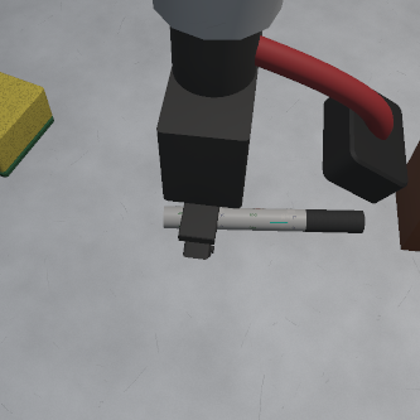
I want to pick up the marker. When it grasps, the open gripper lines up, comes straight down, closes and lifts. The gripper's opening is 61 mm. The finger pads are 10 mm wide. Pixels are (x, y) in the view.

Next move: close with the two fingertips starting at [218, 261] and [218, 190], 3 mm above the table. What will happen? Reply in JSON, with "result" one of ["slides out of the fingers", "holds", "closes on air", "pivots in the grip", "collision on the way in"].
{"result": "holds"}
